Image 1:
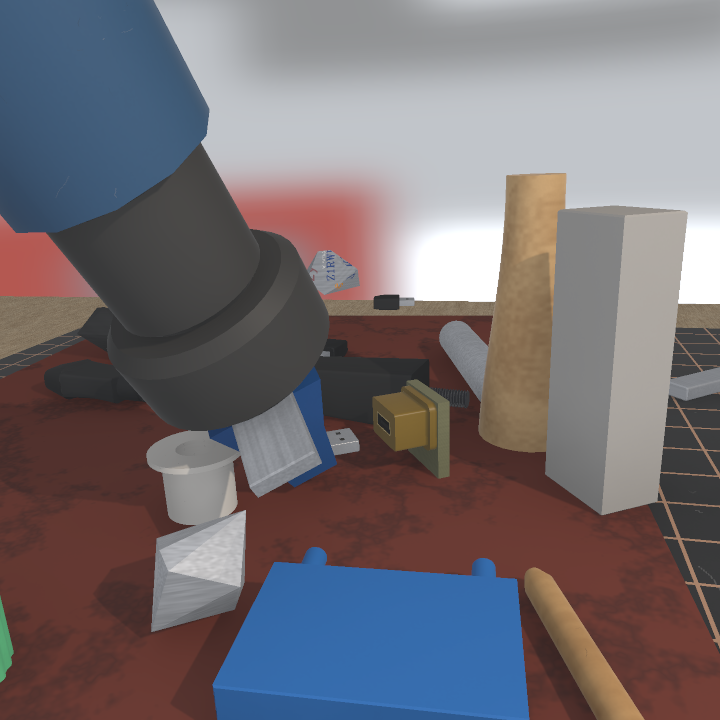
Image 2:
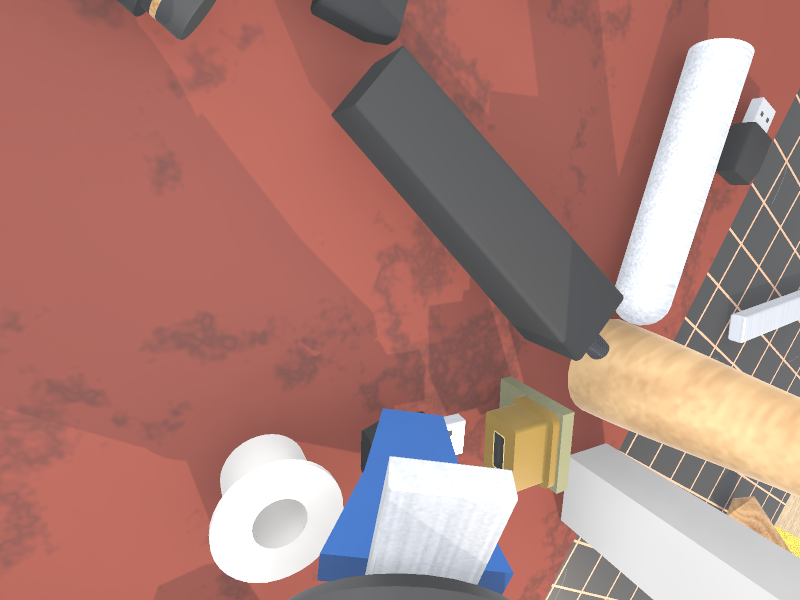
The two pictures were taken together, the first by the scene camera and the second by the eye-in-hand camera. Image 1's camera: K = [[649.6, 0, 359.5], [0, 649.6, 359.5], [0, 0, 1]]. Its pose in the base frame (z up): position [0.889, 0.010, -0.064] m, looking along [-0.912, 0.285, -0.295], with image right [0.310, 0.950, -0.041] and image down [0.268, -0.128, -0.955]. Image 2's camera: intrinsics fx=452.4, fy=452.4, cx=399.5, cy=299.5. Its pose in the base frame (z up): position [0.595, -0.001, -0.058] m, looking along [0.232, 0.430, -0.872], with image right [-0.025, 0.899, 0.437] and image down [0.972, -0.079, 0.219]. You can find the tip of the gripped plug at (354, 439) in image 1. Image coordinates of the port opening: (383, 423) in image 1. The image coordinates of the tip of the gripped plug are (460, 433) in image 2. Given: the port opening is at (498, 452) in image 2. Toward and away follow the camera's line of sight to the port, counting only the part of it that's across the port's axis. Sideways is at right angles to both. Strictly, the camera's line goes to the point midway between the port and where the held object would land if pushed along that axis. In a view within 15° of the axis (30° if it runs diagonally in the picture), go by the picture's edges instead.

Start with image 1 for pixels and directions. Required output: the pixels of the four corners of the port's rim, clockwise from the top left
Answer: (377, 412), (389, 423), (390, 435), (377, 423)

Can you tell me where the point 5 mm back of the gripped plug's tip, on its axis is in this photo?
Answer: (342, 441)

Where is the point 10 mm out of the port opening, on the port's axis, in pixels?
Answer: (358, 428)

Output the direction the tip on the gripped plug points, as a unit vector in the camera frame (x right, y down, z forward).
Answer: [0.95, -0.13, 0.29]

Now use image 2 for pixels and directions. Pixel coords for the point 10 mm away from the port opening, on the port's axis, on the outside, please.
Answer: (472, 460)

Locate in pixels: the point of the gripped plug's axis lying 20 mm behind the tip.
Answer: (404, 447)

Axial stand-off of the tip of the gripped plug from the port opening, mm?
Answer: 9.9 mm

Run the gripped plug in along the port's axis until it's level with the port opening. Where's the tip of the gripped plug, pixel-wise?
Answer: (486, 425)

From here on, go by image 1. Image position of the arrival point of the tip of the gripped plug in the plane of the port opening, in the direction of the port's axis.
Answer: (378, 434)

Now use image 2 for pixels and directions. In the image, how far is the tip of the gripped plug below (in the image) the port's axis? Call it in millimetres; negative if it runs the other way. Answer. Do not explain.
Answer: -8.7

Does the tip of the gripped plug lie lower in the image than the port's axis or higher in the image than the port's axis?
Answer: Higher

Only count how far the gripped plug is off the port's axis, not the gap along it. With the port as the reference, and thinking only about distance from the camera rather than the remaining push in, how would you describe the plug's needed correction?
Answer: Closer to the camera

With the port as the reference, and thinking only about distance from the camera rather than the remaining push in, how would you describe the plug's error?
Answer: Further from the camera than the target

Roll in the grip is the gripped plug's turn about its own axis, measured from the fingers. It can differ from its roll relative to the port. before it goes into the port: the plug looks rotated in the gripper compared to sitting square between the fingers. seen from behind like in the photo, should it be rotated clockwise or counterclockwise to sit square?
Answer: clockwise

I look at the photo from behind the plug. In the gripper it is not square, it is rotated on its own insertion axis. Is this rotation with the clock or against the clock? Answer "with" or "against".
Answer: against

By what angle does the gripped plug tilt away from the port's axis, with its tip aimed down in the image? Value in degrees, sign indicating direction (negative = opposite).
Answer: 1

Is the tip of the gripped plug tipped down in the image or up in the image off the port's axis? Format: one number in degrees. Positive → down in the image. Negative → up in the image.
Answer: 1

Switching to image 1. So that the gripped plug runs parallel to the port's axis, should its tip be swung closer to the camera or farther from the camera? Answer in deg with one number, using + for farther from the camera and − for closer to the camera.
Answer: 2
